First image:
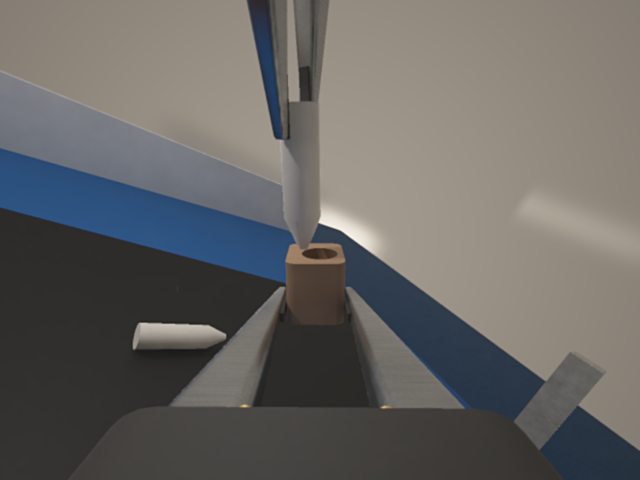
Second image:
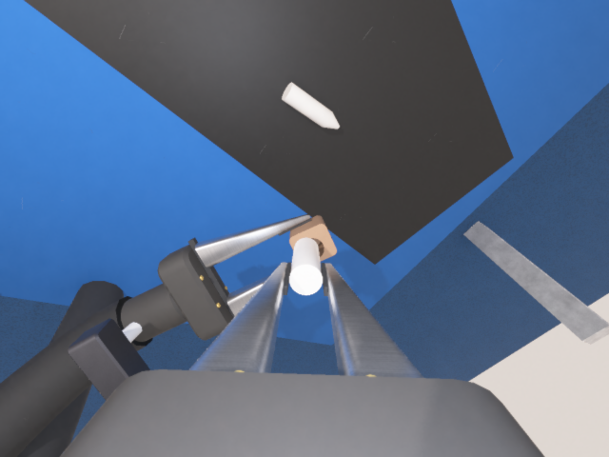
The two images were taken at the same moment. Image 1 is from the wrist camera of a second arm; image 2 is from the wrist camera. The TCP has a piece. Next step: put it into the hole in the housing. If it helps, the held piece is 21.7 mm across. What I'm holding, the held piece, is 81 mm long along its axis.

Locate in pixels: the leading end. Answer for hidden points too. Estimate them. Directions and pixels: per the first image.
(303, 248)

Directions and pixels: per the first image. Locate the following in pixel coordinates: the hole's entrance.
(319, 253)

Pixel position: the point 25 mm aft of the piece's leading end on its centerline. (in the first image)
(302, 208)

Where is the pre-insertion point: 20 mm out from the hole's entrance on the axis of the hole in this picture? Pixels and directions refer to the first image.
(319, 222)

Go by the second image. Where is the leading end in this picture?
(306, 242)

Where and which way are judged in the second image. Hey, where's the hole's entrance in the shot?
(312, 249)

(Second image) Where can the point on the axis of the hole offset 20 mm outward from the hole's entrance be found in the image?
(314, 256)

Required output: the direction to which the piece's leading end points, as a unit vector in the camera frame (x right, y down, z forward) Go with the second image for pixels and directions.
[0.04, -0.23, 0.97]

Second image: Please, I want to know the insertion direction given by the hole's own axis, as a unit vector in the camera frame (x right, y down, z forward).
[0.00, -0.23, 0.97]

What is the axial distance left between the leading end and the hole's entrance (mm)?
4.2

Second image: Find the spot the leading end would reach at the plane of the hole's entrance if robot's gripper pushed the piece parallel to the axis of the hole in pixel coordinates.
(306, 241)

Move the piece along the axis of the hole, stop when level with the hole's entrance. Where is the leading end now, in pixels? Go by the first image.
(303, 254)

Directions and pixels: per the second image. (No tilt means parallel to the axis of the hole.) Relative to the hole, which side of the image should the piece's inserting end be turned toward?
Left

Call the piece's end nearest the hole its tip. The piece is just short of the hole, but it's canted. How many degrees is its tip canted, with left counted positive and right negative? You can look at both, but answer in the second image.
-2°

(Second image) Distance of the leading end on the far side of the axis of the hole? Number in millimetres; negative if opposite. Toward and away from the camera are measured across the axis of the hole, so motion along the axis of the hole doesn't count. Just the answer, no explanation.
-8.9

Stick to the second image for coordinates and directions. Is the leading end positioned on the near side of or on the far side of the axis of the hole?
near side

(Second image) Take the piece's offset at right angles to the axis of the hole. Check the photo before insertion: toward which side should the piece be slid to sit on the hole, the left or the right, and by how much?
The right, 5.1 mm

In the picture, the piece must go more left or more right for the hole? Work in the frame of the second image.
More right

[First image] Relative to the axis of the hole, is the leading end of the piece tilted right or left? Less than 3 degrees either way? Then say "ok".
ok
